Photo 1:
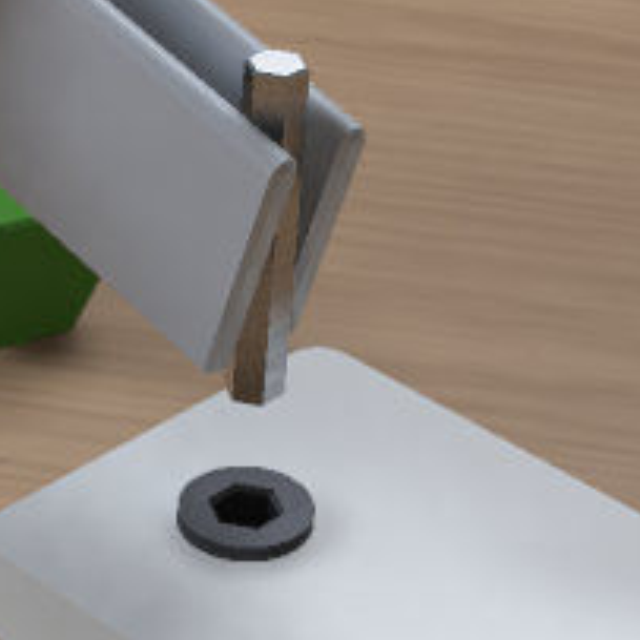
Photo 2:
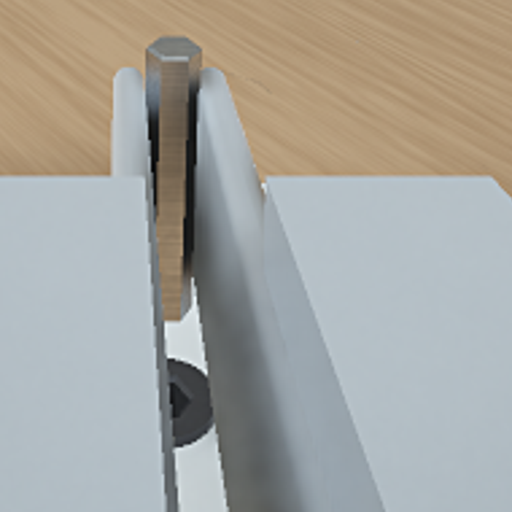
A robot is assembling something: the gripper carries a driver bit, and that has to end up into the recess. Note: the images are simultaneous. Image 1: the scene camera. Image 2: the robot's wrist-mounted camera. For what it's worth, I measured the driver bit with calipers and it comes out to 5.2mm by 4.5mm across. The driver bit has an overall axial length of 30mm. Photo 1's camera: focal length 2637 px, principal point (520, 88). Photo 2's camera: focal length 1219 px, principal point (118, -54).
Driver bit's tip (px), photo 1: (253, 391)
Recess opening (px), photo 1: (246, 505)
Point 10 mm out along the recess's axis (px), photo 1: (253, 406)
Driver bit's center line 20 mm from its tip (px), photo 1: (268, 180)
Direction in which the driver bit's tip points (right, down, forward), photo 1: [-0.11, 0.89, 0.45]
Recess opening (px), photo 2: (162, 396)
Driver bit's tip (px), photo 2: (166, 309)
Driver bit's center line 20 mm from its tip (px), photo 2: (171, 142)
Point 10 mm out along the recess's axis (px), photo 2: (164, 321)
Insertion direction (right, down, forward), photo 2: [0.00, 0.92, 0.40]
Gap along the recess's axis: 12 mm
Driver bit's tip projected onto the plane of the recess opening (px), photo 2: (164, 396)
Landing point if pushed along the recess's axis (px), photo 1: (245, 506)
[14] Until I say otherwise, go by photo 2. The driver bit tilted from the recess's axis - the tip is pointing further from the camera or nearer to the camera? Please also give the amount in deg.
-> 0 degrees
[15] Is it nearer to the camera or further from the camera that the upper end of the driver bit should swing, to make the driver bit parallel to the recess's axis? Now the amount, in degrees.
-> 0 degrees
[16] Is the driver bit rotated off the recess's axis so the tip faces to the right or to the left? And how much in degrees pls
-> 0 degrees
